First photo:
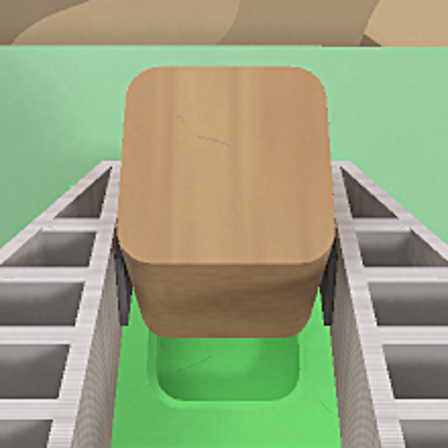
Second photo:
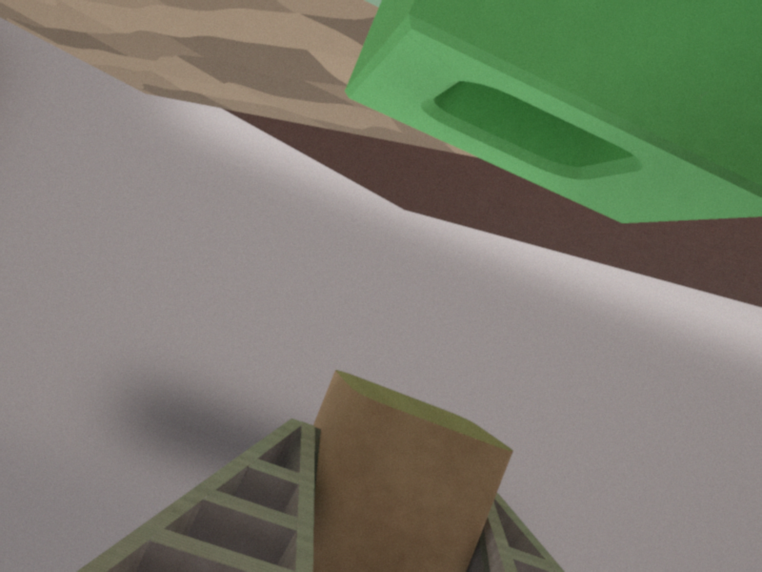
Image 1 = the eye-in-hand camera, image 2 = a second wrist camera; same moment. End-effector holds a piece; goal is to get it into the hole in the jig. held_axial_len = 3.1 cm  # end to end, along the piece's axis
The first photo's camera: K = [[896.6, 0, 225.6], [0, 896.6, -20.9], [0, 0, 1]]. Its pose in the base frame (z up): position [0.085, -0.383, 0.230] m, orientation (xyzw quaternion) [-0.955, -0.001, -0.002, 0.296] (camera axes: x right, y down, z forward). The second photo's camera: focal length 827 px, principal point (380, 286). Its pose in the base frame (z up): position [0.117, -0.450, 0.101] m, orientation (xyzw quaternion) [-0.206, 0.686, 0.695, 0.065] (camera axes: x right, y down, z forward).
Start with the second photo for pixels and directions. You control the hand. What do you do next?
It's lined up and straight, so guide it straight in.

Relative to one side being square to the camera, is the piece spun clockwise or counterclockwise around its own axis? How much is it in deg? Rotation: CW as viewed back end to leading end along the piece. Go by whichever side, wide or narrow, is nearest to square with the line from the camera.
Clockwise, 17°
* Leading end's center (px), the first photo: (226, 251)
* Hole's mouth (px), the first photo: (227, 322)
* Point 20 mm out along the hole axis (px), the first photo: (228, 288)
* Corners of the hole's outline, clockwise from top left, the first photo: (160, 251), (295, 251), (301, 399), (153, 399)
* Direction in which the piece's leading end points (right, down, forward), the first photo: [0.00, 0.56, 0.83]
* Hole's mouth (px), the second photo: (524, 135)
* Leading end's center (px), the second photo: (419, 407)
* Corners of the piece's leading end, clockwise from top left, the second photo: (331, 366), (468, 418), (522, 456), (357, 394)
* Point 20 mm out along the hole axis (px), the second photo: (468, 275)
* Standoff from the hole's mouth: 38.4 mm
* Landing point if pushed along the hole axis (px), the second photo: (528, 136)
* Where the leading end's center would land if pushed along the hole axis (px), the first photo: (225, 323)

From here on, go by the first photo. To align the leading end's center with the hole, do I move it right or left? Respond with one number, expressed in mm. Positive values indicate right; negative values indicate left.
+0.4

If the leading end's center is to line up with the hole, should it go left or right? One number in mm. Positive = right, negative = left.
+0.4
